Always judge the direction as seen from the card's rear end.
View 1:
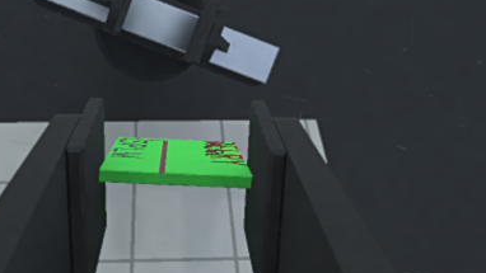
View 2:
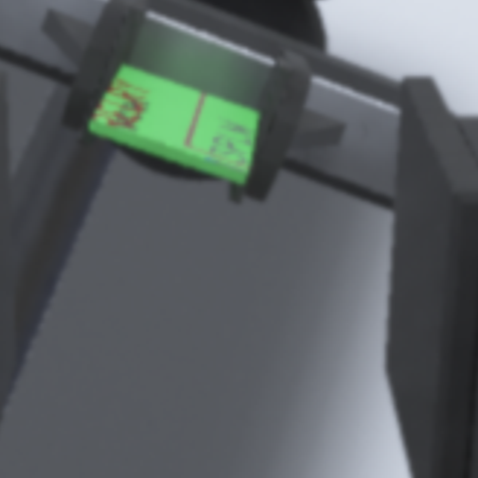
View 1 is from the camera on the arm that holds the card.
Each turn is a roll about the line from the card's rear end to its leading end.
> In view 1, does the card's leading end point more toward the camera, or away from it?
Away
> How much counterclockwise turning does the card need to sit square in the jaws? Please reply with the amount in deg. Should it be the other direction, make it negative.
1.9
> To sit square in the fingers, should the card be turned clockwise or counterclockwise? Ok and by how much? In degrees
1.9 deg counterclockwise
